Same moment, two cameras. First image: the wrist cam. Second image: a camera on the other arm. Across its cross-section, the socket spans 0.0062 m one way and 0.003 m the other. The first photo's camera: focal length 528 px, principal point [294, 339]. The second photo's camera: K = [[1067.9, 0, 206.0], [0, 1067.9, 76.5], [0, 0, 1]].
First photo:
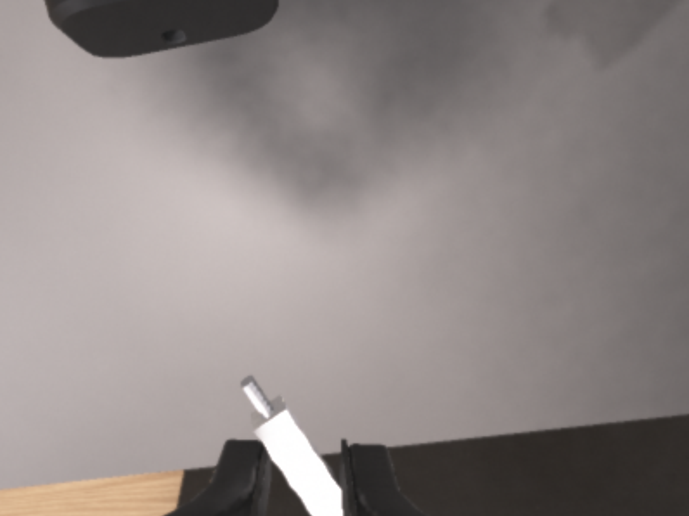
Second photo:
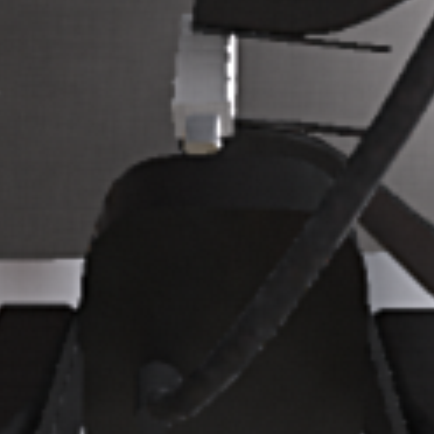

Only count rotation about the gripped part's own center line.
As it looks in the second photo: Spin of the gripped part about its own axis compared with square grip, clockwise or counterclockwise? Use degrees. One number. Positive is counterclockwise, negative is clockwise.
11
